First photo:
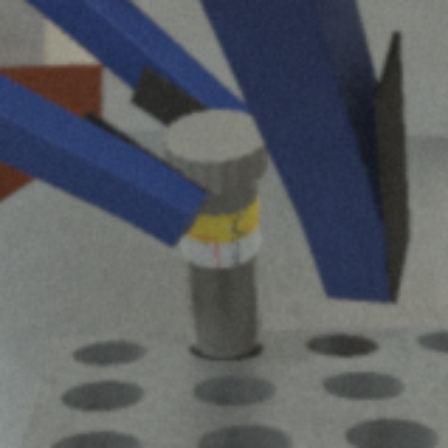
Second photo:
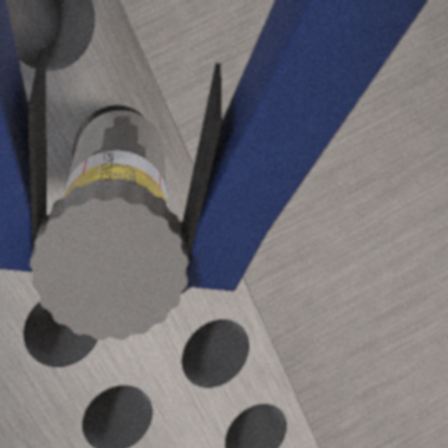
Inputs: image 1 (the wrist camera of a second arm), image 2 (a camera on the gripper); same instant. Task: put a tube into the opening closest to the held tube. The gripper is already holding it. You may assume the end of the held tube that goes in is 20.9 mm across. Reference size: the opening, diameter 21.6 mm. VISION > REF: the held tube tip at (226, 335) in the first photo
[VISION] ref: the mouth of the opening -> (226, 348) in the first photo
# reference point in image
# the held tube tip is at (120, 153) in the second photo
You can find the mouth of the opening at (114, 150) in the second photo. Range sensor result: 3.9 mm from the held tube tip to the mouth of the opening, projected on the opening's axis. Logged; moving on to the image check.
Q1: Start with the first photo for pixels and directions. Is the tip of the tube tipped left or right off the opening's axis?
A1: right
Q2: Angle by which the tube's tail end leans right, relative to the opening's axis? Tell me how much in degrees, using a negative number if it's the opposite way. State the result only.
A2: -2.8
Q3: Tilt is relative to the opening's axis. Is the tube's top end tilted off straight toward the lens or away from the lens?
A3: Toward the lens, 23.6 degrees.
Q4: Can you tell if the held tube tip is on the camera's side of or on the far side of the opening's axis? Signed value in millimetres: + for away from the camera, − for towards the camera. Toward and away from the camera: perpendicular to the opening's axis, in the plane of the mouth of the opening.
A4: 0.0
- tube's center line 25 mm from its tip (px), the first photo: (221, 265)
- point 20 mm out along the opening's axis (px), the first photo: (226, 280)
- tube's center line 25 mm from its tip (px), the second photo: (116, 189)
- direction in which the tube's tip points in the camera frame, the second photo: [0.09, -0.50, 0.86]
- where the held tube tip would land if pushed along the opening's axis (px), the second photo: (114, 150)
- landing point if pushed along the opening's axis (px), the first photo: (226, 349)
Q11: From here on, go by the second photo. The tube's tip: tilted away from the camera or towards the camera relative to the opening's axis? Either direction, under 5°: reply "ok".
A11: away
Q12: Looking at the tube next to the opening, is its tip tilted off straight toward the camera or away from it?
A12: Its tip is tilted off away from the camera.
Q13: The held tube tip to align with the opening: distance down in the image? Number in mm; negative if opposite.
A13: 0.0
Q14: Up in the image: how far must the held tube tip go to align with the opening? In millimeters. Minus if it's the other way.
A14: 0.0
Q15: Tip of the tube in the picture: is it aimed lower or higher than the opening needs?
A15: higher
